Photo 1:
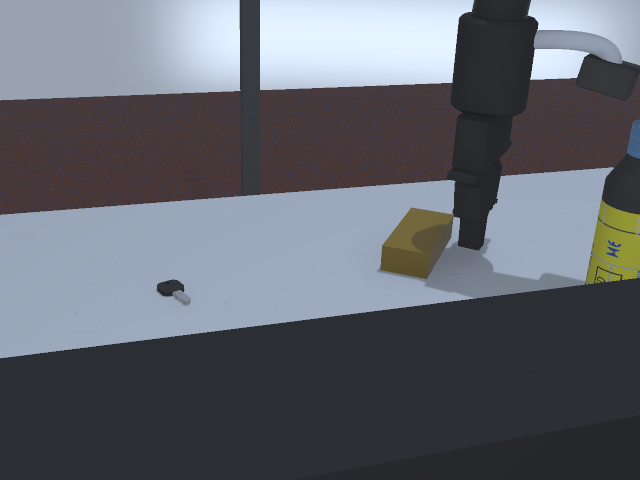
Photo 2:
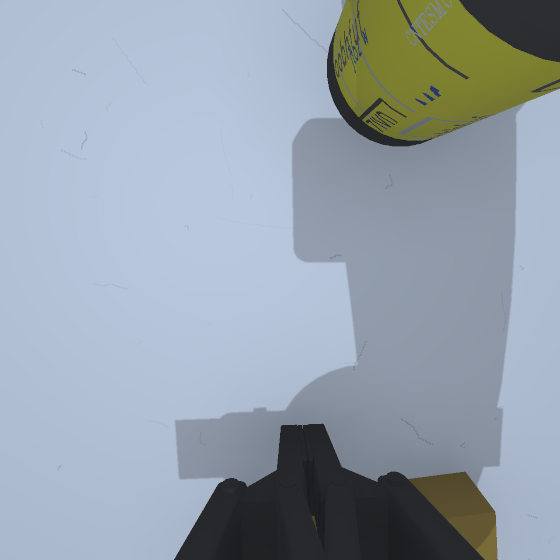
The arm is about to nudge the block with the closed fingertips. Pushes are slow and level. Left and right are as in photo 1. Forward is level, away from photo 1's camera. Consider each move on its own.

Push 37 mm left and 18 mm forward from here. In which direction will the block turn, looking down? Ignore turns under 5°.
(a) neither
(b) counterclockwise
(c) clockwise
b

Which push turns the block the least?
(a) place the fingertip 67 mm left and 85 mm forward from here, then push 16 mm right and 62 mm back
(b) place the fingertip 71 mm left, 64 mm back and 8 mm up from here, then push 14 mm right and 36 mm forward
(b)

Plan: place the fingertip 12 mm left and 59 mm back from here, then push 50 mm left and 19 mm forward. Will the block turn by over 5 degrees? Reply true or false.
true

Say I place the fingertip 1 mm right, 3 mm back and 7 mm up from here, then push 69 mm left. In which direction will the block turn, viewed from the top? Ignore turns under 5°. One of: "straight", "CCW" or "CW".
CW

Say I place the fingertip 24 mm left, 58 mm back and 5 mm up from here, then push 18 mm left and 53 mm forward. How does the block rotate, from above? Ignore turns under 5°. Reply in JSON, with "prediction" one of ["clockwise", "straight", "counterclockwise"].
{"prediction": "clockwise"}
